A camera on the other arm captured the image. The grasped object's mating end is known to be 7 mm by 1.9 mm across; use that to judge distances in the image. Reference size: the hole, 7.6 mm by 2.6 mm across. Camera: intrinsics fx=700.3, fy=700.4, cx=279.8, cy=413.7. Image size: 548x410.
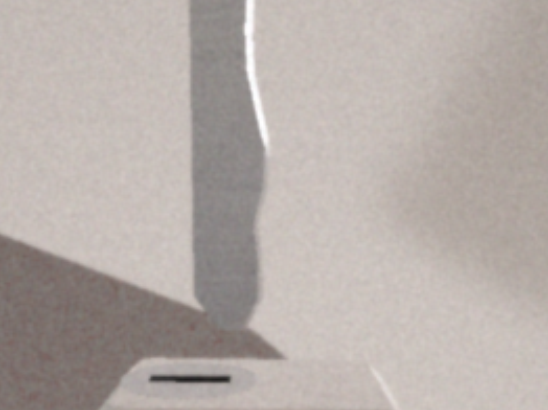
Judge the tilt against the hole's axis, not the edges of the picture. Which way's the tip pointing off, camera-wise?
Toward the camera.
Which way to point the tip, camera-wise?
Away from the camera.
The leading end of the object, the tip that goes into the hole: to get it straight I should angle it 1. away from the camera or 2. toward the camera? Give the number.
1
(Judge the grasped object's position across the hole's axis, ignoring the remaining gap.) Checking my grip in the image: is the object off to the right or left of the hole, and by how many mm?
Right, 4.1 mm
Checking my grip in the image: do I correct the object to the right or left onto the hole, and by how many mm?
Left, 4.1 mm
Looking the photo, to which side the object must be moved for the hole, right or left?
Left
